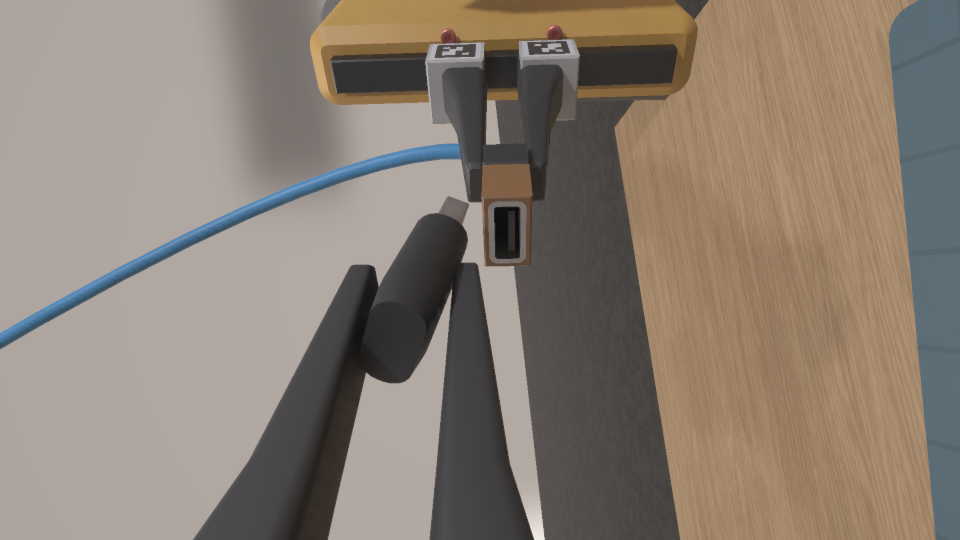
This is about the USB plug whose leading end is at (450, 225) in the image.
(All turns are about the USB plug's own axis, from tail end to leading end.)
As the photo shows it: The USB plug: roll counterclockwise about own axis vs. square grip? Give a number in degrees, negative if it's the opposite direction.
-20
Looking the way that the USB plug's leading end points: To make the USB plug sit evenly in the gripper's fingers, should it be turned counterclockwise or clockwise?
Counterclockwise
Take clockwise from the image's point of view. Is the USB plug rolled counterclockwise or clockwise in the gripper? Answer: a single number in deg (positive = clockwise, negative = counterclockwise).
20
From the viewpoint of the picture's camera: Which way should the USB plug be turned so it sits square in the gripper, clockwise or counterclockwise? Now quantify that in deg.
Counterclockwise, 20 degrees
